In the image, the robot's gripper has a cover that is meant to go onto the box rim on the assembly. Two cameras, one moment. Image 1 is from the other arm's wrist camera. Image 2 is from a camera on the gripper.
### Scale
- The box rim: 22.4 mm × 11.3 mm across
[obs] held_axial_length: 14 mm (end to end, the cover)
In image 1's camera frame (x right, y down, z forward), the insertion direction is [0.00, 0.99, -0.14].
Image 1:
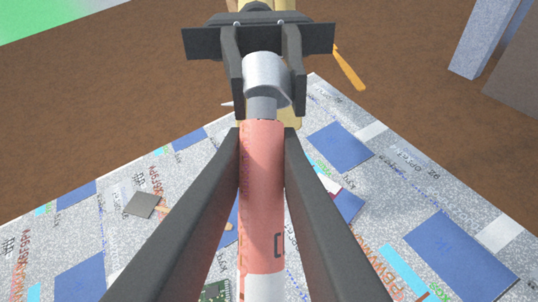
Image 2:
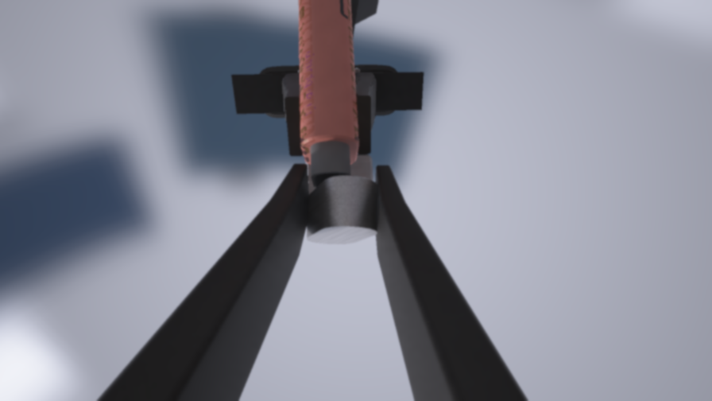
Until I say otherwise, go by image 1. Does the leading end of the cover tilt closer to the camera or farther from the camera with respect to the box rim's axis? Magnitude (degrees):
5.0 degrees closer
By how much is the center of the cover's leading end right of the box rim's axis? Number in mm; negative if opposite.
2.8
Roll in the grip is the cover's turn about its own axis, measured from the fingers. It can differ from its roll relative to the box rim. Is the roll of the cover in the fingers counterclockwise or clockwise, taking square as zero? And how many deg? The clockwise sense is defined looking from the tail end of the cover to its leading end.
24.4 degrees clockwise
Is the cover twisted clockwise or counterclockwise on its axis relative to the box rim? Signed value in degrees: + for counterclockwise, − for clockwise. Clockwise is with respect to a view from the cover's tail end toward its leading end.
-22.3
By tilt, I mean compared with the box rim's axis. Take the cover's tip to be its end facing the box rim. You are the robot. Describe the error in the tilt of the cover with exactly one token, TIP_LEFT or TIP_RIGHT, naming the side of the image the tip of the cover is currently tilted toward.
TIP_RIGHT
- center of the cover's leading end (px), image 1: (269, 99)
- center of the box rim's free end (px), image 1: (262, 105)
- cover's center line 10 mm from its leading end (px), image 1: (267, 77)
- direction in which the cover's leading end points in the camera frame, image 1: [0.07, 0.97, -0.23]
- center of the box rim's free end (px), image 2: (331, 182)
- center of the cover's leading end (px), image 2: (341, 190)
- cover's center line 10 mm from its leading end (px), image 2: (340, 223)
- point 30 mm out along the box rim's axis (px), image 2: (335, 286)
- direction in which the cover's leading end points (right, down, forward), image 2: [0.01, -0.95, 0.32]
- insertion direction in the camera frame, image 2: [-0.05, -0.97, 0.23]
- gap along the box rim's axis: 2.6 mm
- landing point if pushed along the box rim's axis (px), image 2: (341, 182)
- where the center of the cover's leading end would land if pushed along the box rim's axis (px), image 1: (269, 105)
